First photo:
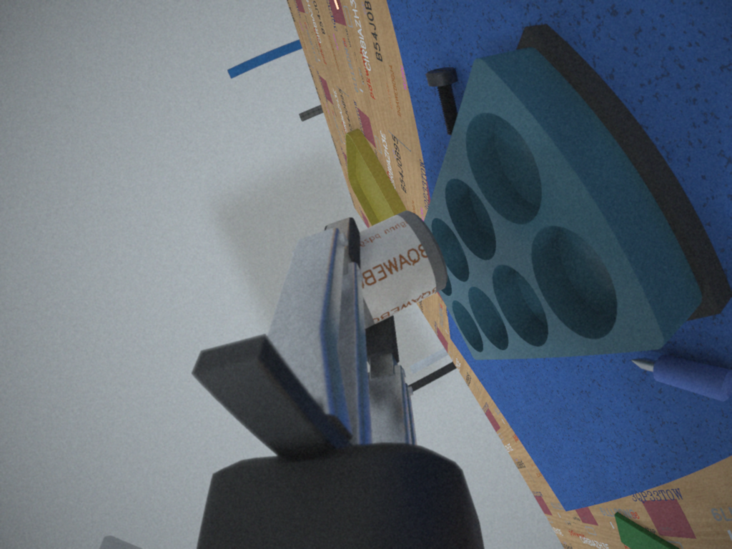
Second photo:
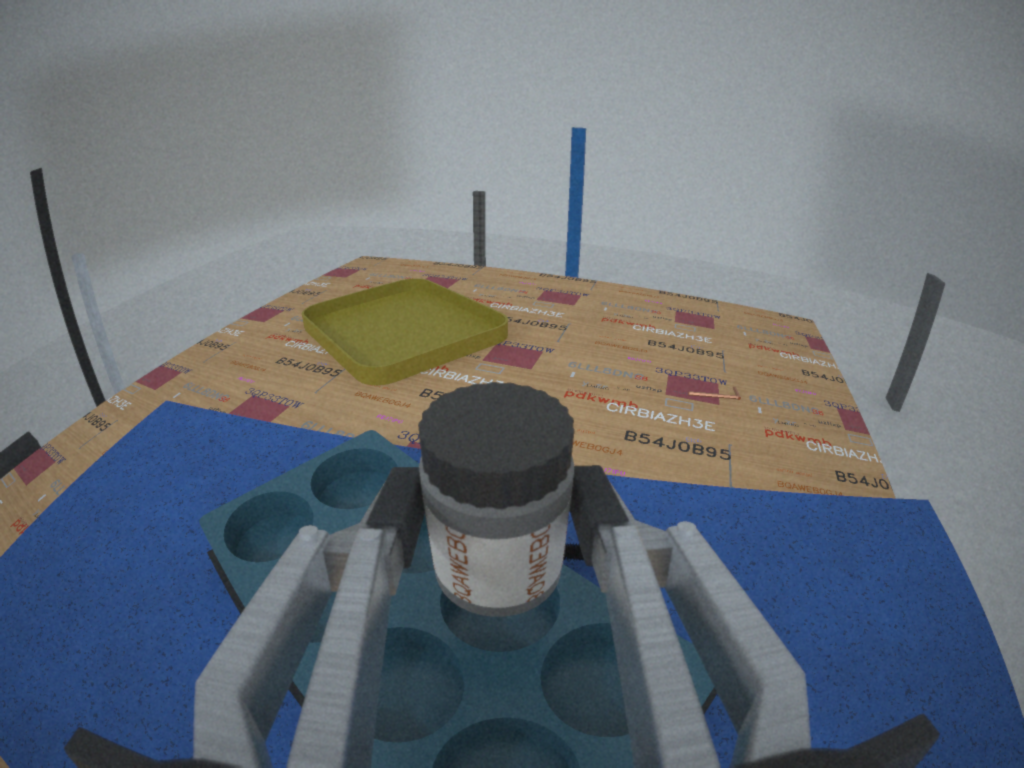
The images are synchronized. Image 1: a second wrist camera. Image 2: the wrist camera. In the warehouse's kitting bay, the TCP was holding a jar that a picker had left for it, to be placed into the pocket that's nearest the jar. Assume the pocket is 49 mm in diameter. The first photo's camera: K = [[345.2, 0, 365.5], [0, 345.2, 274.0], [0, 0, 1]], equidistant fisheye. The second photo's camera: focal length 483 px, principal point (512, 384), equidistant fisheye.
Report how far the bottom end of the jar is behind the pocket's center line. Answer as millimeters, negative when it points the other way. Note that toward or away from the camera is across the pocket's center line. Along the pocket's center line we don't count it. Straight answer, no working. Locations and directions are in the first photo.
-5
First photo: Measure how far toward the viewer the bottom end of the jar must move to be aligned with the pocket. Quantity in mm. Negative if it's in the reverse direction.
-5
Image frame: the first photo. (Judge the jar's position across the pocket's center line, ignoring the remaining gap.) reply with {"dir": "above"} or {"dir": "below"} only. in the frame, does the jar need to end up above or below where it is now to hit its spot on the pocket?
{"dir": "above"}
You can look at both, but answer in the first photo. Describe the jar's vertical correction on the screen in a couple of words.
Move it up
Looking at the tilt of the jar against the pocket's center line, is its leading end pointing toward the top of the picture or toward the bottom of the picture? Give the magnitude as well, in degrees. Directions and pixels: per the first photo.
0°
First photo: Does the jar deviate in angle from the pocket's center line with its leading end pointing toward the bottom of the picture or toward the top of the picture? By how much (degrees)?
0°
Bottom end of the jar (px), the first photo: (426, 248)
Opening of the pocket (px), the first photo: (469, 220)
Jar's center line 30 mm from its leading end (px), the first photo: (374, 274)
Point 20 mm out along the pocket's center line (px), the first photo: (438, 235)
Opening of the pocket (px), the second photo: (500, 600)
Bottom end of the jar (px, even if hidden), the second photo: (498, 567)
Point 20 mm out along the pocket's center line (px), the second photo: (499, 571)
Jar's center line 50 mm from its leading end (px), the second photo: (496, 460)
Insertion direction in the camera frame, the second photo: [-0.01, 0.86, 0.51]
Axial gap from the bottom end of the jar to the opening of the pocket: 30 mm
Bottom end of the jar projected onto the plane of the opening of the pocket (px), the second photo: (498, 612)
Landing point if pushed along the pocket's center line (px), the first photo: (475, 224)
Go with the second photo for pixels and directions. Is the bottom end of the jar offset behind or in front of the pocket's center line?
In front
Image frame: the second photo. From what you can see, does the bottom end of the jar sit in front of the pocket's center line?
Yes
